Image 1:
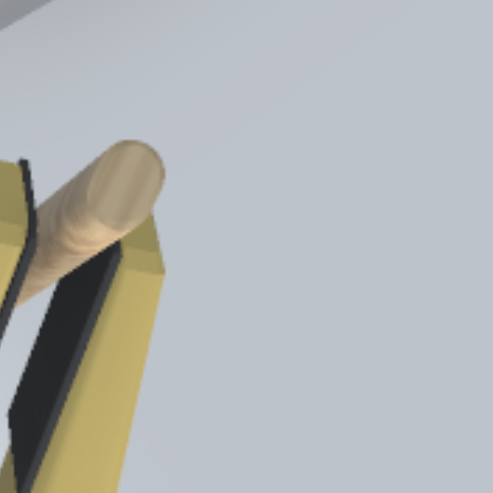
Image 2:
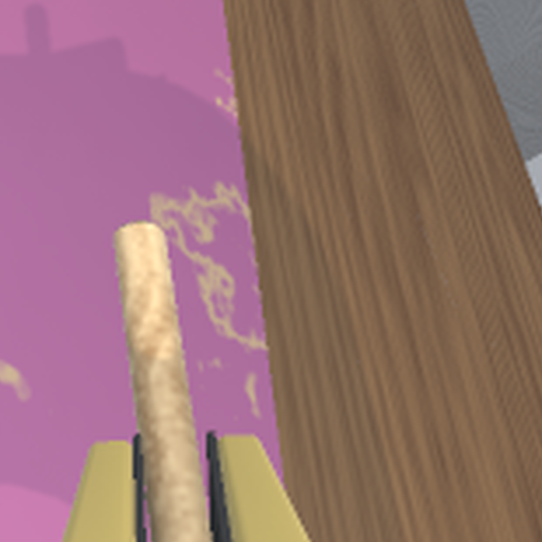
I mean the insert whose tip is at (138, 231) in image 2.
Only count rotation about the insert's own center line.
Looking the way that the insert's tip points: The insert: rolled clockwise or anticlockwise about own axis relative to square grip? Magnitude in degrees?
17 degrees anticlockwise
